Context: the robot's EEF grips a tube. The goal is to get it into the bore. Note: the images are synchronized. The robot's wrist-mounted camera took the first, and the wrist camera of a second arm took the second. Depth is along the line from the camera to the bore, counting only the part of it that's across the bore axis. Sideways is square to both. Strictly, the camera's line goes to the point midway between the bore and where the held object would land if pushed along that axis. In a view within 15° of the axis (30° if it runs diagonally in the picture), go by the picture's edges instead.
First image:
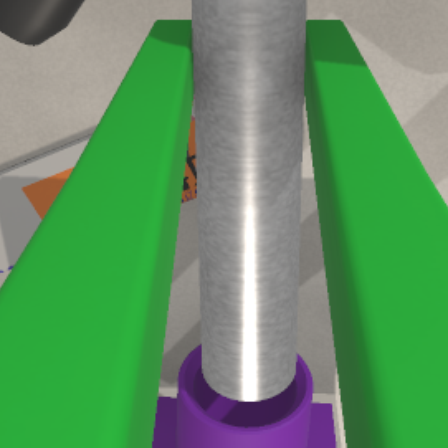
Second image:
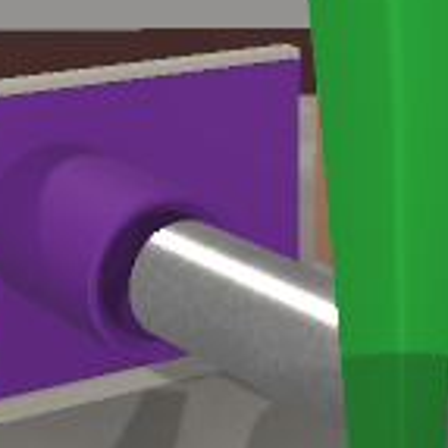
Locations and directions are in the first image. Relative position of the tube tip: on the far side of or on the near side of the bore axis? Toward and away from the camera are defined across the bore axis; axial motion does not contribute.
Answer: near side

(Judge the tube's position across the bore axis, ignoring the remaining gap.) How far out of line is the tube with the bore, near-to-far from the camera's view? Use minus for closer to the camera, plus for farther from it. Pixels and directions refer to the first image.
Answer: -1.3 mm

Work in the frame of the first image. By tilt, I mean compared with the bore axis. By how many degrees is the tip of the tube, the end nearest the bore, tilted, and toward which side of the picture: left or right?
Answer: 3° to the right

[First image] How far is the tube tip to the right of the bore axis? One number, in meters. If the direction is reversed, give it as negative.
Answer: 0.0005
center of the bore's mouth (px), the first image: (245, 378)
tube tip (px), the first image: (249, 365)
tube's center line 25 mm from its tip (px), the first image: (249, 257)
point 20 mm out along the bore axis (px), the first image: (251, 296)
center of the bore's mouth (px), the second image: (167, 279)
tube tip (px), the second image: (181, 280)
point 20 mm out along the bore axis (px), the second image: (241, 318)
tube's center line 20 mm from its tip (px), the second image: (263, 318)
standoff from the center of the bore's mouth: 0.0047 m
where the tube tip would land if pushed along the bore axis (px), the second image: (165, 271)
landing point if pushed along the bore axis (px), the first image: (247, 384)
